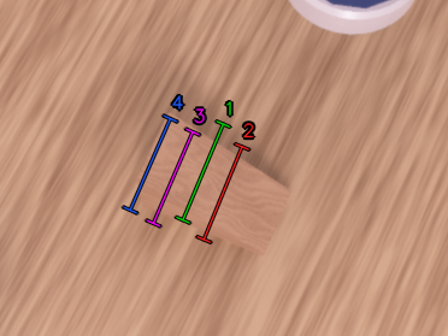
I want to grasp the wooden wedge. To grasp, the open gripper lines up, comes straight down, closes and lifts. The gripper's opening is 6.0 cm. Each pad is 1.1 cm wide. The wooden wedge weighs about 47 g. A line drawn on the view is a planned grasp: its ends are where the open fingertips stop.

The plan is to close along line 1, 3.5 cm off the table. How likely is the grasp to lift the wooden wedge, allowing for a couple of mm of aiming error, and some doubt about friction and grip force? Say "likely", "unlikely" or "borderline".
unlikely
